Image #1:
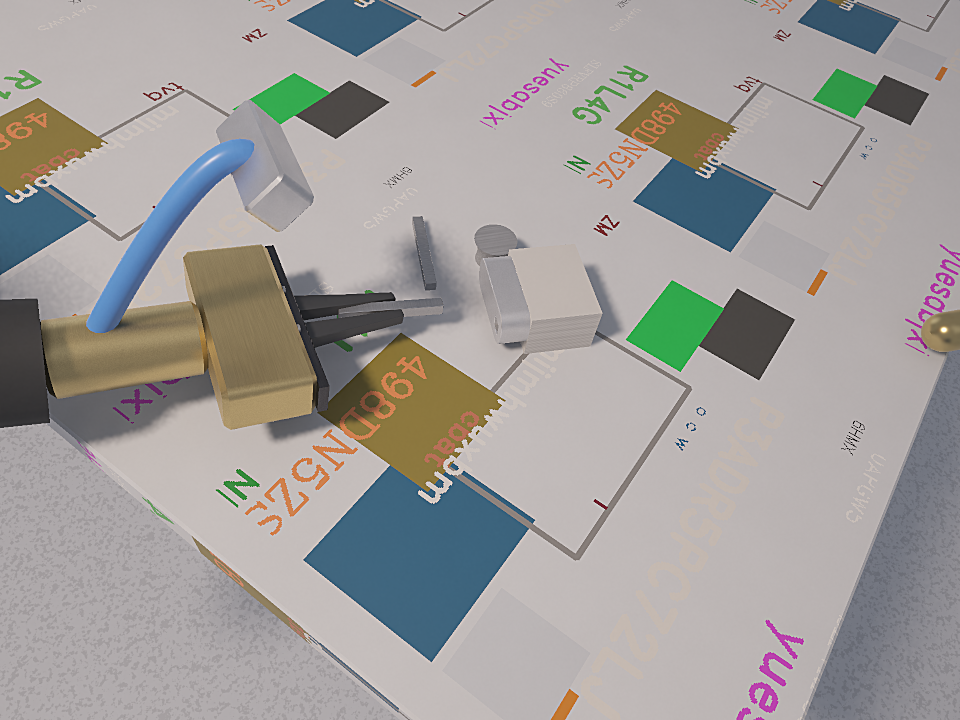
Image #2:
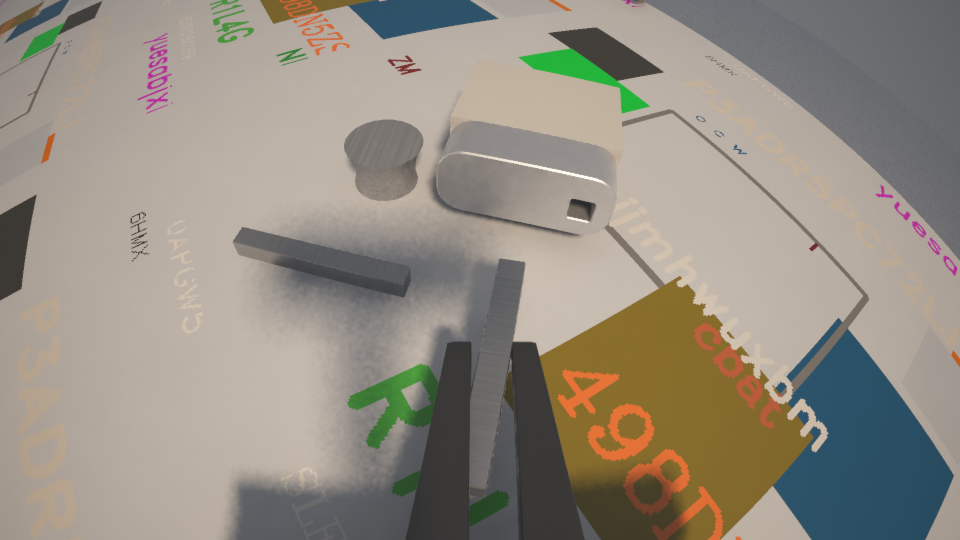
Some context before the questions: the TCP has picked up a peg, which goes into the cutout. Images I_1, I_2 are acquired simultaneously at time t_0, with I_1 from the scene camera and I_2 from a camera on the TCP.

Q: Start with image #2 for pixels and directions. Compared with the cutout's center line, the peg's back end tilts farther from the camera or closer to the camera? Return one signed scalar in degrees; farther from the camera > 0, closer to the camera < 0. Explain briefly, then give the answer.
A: If it were straight, the peg would be seen about 51° from end-on
It's seen about 48° from end-on
Its back end leans 51 - 48 = 3° closer to the camera, so its tip points farther from the camera
Answer: -3

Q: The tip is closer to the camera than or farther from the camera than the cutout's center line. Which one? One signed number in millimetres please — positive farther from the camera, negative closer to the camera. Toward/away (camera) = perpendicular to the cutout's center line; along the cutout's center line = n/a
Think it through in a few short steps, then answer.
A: Image #2: tip at [511, 268], cutout at [580, 210]
Image #1: tip at [441, 305], cutout at [496, 325]
Let g be the gap along the axis, d the offset away from image #2's camera, and s the offset to the right in image #2
s ≈ -19.2 mm
In image #2 it looks 18.6 mm out along the axis: 0.69 g + 0.72 d + 0.06 s = 18.6
In image #1 it looks 33.8 mm out along the axis: 0.97 g + 0.17 d - 0.16 s = 33.8
Solving: g = 32.3 mm, d = -3.5 mm
Answer: -3.5

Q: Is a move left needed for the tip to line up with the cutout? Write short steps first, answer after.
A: Tip at [511, 268], cutout at [580, 210]
Gap along the axis ≈ 32.2 mm
Pushed straight in, it lands at [526, 195]
Its miss has a component of 56.1 px left
Scale that way ≈ 2.92 px/mm
Offset = 56.1 / 2.92 = 19.2 mm
Answer: no

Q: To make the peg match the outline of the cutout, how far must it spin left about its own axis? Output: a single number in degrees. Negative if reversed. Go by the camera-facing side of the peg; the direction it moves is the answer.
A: -5

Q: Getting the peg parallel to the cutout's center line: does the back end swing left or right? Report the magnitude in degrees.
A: left, 1°

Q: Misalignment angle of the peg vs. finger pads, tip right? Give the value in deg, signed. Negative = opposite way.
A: +10
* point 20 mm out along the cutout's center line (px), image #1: [465, 328]
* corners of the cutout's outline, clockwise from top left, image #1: [495, 315], [498, 326], [496, 334], [493, 324]
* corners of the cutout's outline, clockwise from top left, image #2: [571, 199], [596, 204], [590, 222], [565, 217]
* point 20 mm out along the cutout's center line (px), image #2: [577, 254]
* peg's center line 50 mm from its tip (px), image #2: [481, 424]
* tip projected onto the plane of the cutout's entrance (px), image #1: [489, 301]
